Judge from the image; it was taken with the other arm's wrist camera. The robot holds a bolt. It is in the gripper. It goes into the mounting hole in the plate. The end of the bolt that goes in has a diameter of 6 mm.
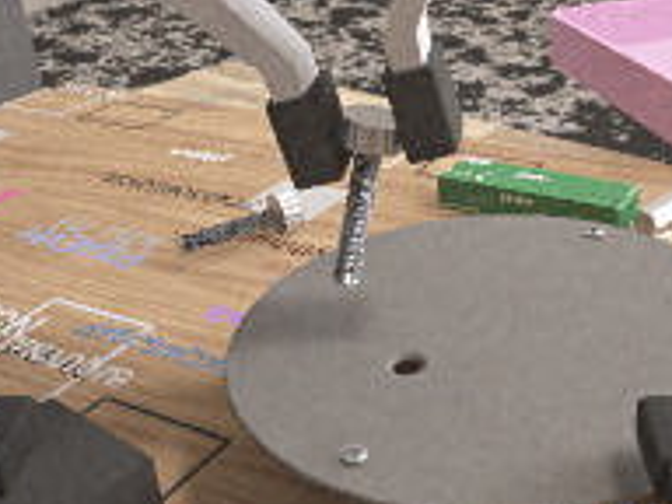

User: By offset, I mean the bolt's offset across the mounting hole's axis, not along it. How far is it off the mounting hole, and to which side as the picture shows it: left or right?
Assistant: 11.2 mm to the left
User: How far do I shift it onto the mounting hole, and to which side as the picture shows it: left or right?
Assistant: 11.2 mm to the right
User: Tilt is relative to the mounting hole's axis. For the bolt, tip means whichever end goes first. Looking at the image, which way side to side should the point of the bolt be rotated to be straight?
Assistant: Right
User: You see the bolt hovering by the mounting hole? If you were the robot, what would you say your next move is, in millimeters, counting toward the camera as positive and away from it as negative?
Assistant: +22.3 mm
